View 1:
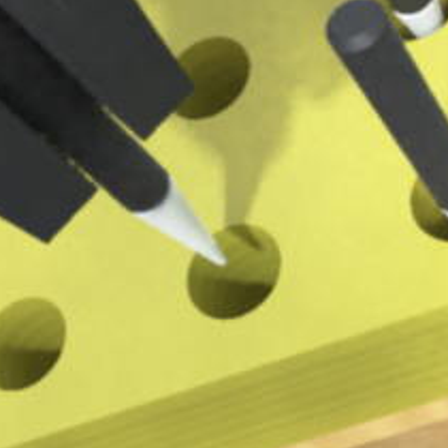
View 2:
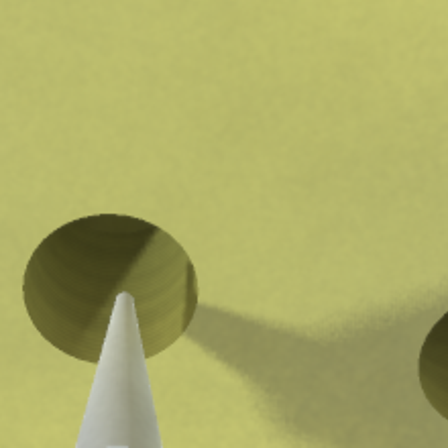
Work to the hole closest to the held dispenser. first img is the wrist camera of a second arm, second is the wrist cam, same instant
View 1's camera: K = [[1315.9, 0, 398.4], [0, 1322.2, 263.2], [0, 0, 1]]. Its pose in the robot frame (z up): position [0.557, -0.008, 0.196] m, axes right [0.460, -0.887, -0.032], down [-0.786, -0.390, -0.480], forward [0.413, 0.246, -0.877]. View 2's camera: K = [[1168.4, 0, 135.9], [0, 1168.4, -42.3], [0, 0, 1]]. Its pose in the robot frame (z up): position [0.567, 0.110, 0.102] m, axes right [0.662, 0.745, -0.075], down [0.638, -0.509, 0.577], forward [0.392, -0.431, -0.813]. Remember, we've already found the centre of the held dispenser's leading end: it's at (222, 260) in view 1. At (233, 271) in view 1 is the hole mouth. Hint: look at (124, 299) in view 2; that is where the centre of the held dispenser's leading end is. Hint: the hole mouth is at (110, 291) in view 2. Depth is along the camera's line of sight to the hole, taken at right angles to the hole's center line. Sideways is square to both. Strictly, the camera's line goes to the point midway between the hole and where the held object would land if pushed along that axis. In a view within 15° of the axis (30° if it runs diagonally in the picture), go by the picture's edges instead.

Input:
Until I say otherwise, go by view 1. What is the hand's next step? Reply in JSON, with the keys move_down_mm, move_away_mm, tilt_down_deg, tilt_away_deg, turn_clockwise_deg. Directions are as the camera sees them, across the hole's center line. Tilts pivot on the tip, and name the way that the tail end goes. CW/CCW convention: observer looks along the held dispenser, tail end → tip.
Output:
{"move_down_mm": 0.0, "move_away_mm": -1.3, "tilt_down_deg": 0, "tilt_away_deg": 0, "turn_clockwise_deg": 0}
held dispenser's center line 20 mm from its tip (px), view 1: (148, 191)
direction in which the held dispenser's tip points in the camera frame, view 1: [0.33, 0.41, 0.85]
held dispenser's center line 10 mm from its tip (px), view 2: (121, 384)
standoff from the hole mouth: 1.8 mm
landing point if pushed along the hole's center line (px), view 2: (125, 286)
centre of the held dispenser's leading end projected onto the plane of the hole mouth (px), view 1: (227, 266)
